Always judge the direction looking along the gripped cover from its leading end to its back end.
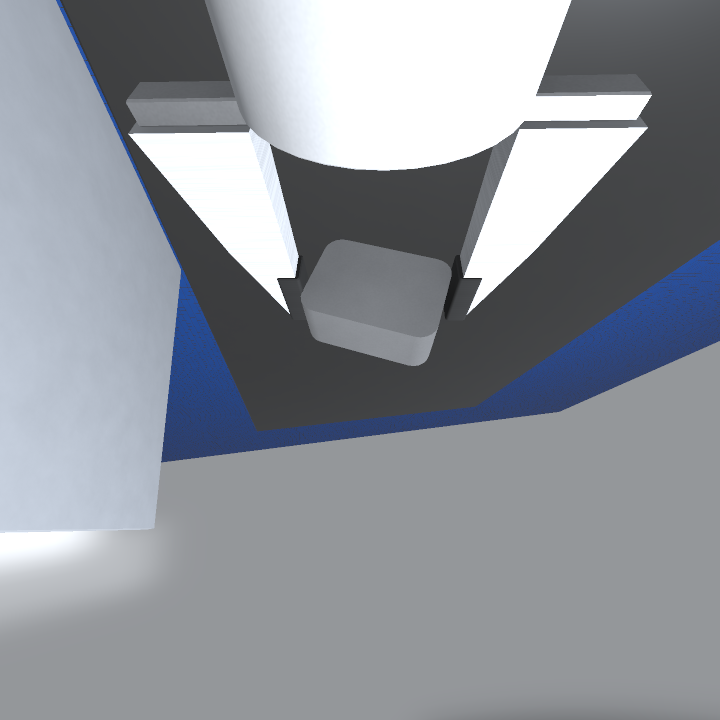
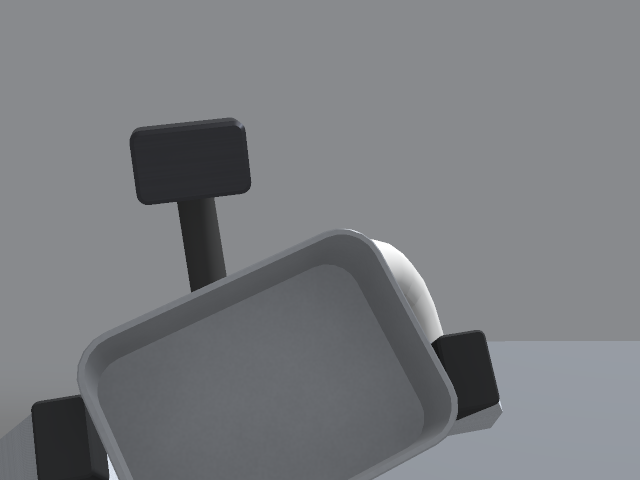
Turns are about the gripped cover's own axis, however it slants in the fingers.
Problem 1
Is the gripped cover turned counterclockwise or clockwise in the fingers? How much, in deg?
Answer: counterclockwise, 17°
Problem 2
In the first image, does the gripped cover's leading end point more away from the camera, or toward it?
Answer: away
